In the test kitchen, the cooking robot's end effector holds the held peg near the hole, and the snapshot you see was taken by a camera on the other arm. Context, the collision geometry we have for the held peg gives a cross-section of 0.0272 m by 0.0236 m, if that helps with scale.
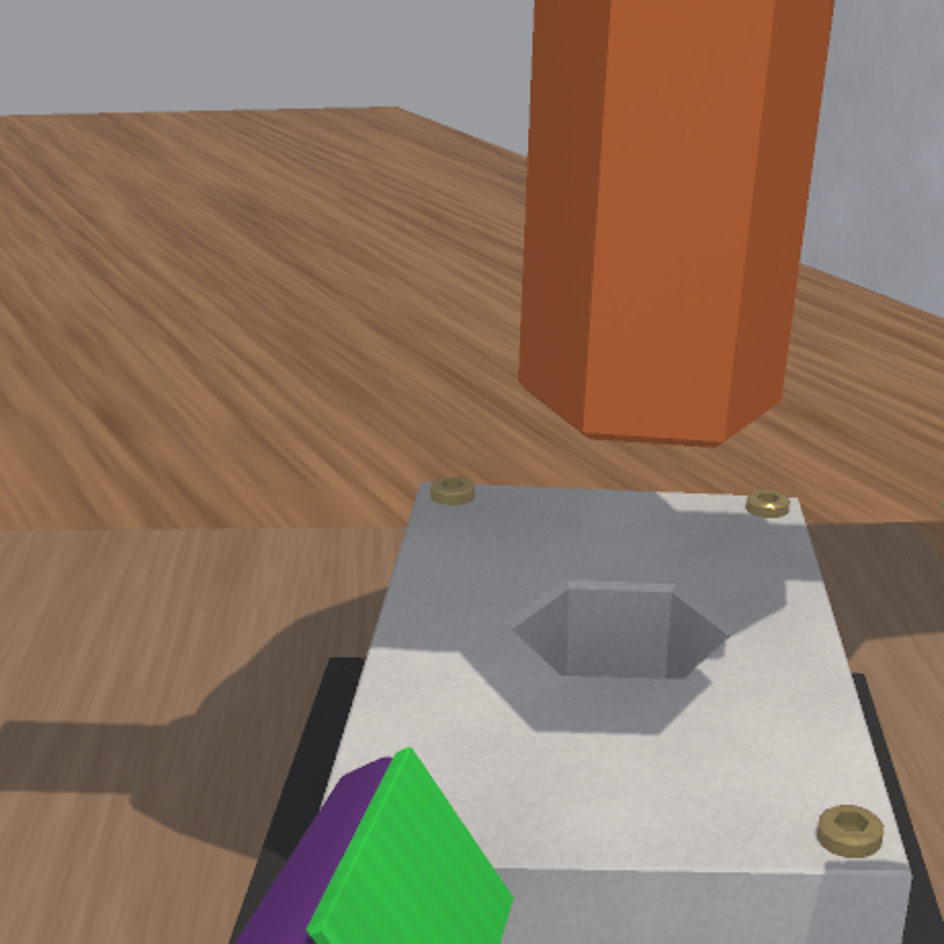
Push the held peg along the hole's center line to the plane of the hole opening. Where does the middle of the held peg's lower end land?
x=632, y=714
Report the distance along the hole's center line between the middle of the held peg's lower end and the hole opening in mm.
37.8 mm
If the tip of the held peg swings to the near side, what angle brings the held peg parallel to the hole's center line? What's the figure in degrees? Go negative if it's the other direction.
3
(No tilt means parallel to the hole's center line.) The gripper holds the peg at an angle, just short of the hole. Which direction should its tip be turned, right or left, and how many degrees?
Right, 2 degrees
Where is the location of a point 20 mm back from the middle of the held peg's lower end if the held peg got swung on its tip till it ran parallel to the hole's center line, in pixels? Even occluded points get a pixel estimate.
x=661, y=208
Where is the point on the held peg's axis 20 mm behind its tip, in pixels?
x=666, y=211
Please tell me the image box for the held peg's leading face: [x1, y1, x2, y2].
[538, 362, 760, 446]
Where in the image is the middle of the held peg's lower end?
x=649, y=402
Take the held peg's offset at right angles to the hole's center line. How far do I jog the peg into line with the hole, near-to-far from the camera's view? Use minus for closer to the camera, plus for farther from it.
+21.2 mm
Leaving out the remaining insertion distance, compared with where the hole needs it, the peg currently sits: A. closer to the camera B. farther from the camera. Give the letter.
A
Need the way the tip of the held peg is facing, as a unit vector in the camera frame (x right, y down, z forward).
[-0.10, 0.88, 0.46]
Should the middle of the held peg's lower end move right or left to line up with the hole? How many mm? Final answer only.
1.9 mm left
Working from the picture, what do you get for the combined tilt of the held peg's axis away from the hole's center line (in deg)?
3
